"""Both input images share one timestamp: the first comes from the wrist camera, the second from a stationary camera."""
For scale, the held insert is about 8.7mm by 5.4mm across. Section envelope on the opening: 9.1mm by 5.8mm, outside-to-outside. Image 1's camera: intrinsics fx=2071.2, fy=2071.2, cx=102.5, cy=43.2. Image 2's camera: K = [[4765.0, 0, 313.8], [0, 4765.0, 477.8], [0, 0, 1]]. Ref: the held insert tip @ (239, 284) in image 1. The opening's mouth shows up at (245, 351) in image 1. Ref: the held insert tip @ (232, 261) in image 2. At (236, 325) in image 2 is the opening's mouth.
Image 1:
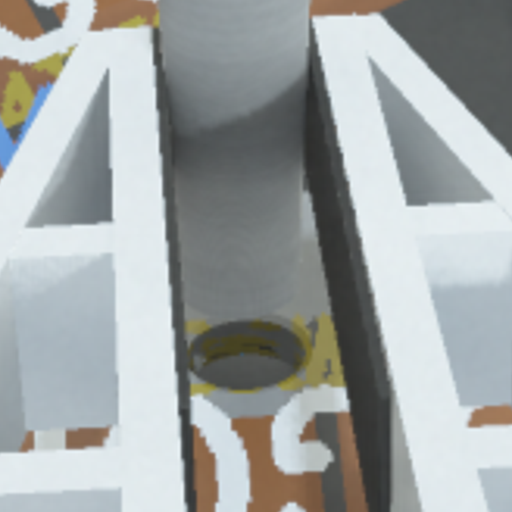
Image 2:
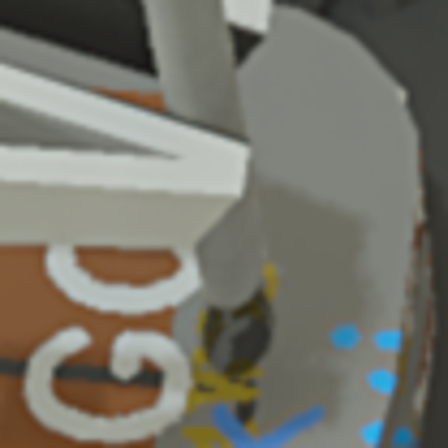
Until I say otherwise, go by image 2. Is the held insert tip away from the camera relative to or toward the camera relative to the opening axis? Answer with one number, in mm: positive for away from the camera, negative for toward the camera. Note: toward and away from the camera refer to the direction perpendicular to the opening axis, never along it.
0.2
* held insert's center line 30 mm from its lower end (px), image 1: (235, 60)
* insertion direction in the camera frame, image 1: [0.06, 0.55, 0.84]
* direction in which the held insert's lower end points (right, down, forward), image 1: [0.06, 0.55, 0.84]
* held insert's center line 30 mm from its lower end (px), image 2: (197, 67)
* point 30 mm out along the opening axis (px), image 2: (202, 141)
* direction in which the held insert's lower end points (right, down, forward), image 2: [0.07, 0.45, 0.89]
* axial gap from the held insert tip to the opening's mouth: 10.4 mm
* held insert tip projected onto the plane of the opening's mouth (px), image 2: (243, 322)
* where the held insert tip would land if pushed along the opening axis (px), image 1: (240, 346)
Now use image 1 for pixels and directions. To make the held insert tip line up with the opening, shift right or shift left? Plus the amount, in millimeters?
right, 0.4 mm
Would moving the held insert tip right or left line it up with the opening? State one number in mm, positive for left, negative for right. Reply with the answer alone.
-0.4
